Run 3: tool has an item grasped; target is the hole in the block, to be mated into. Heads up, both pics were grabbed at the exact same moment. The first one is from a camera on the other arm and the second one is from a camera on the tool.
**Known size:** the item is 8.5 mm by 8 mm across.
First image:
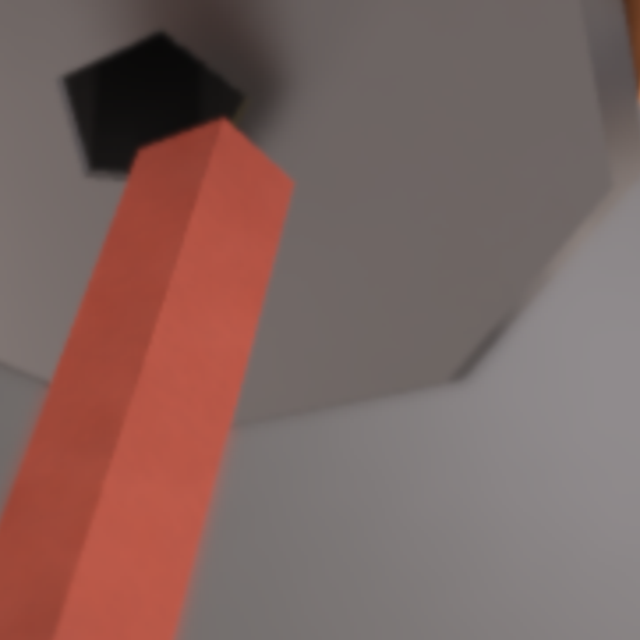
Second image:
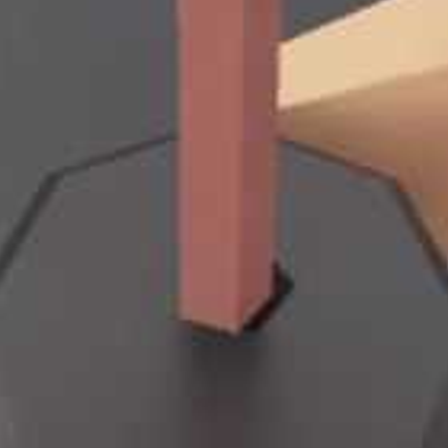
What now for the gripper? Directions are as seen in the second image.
Tilt the item's back end 10.2° toward the camera, pivoting on its tip. Shift the item 1.5 mm right and 3.7 mm away from the camera. Then guide it straight in.
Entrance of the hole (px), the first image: (151, 116)
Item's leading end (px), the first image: (214, 182)
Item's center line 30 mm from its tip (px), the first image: (86, 586)
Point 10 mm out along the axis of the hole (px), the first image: (145, 228)
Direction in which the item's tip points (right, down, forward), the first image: [0.18, -0.61, 0.77]
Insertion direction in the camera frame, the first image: [0.00, -0.64, 0.77]
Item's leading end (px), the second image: (221, 297)
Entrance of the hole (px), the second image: (238, 282)
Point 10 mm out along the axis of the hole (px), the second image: (239, 222)
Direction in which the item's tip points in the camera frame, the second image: [0.00, 0.82, 0.58]
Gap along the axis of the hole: 3.5 mm
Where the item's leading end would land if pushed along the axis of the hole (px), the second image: (221, 317)
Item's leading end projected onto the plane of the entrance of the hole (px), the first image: (215, 145)
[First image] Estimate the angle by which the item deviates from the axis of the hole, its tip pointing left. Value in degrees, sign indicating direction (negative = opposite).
-10.1
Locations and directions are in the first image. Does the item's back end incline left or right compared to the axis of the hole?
Left
